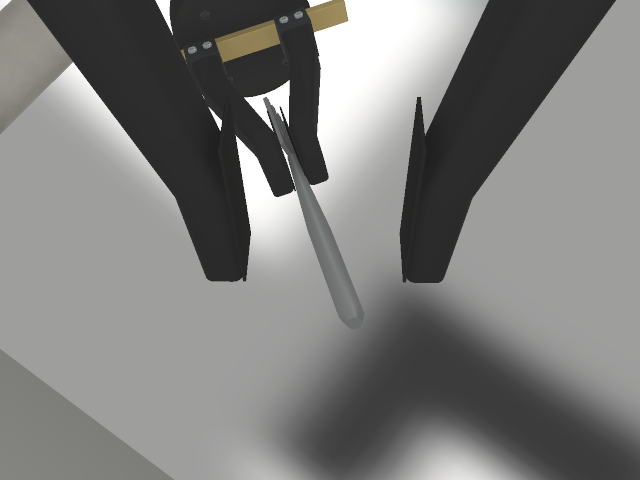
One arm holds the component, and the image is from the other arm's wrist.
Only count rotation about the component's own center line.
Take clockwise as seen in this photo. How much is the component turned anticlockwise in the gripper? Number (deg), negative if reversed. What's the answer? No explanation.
15
